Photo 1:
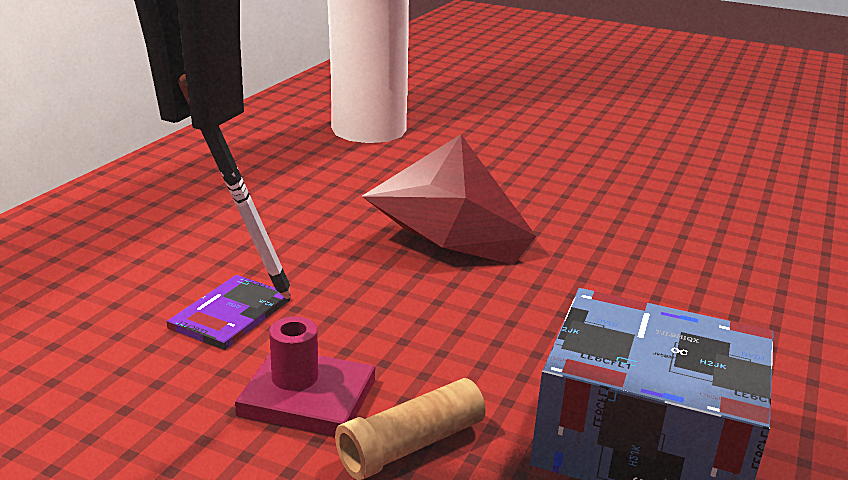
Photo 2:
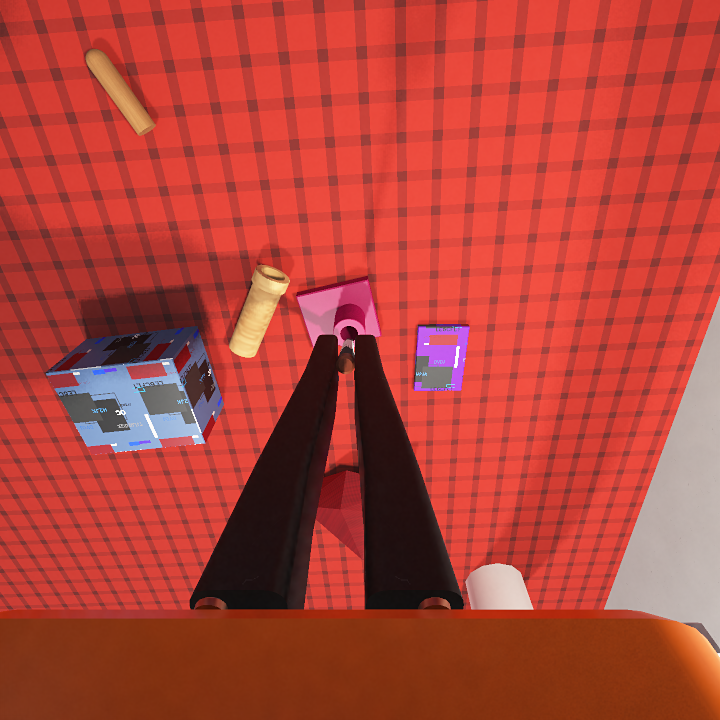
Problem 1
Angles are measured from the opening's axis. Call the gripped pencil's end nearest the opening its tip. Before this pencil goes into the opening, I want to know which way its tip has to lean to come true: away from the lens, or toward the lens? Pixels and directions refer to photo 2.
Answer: Toward the lens
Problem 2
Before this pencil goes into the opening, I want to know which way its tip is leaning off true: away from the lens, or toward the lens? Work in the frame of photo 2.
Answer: Away from the lens
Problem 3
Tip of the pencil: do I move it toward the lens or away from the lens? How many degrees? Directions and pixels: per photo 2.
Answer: Toward the lens, 23.5°
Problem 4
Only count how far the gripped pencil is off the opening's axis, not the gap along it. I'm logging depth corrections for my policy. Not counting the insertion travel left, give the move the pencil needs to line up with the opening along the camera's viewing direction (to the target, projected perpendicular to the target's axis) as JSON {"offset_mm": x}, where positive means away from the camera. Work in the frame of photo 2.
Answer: {"offset_mm": 2.3}
